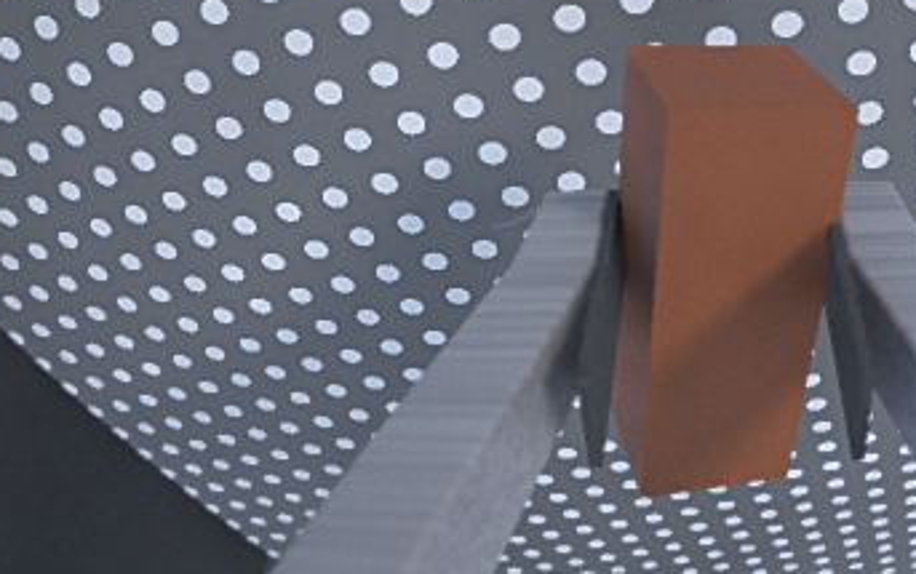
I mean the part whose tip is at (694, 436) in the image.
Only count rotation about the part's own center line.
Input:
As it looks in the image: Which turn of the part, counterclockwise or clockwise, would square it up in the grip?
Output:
clockwise

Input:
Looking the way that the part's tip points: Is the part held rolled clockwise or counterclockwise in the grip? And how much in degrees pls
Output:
counterclockwise, 16°
